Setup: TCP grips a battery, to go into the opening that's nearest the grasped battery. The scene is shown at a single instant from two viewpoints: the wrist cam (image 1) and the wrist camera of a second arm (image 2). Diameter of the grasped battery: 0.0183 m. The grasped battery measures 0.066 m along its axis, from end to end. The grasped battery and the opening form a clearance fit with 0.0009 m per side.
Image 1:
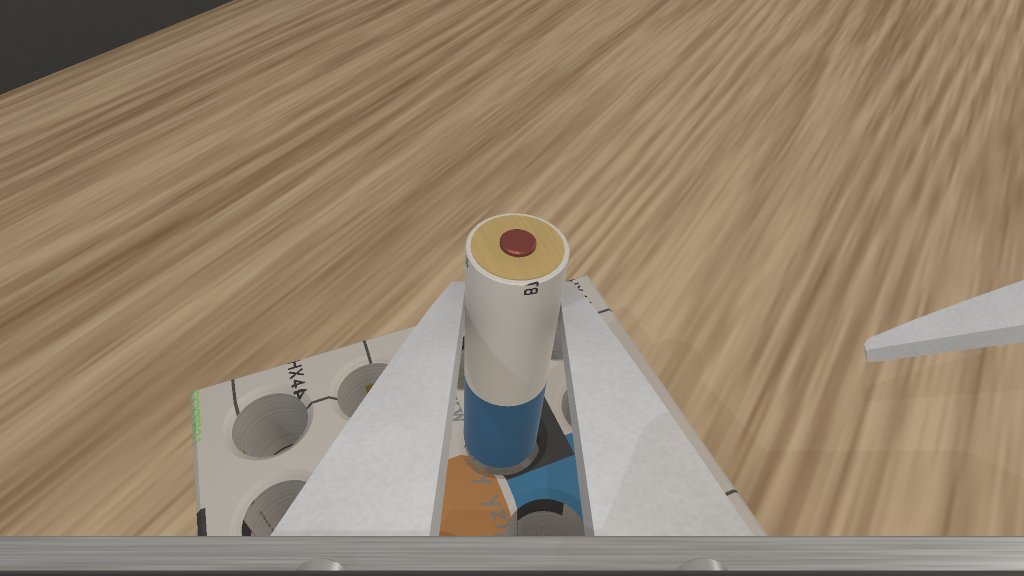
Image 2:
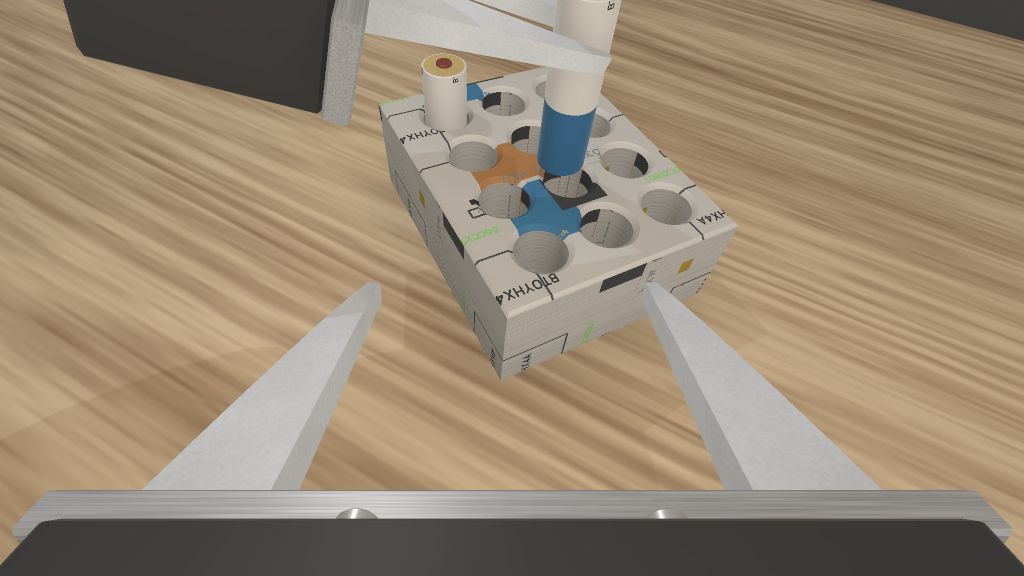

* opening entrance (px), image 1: (502, 436)
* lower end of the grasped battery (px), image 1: (500, 434)
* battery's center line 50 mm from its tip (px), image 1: (512, 302)
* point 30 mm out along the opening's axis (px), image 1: (501, 368)
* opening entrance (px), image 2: (568, 177)
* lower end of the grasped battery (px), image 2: (560, 159)
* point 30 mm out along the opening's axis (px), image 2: (581, 111)
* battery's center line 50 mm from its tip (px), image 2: (582, 35)
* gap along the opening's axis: 8.3 mm
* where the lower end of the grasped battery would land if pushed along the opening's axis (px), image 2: (557, 176)
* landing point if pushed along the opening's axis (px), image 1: (500, 451)
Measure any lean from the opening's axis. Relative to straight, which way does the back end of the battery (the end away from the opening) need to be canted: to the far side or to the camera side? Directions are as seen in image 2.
Far side
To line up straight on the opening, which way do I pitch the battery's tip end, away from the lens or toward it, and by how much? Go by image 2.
Toward the lens, 4°
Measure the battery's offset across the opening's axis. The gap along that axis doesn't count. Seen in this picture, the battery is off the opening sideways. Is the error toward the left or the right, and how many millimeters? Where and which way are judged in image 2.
Toward the left, 4.3 mm
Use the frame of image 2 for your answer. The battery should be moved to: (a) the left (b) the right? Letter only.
b
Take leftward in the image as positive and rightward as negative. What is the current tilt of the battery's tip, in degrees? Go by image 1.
3°
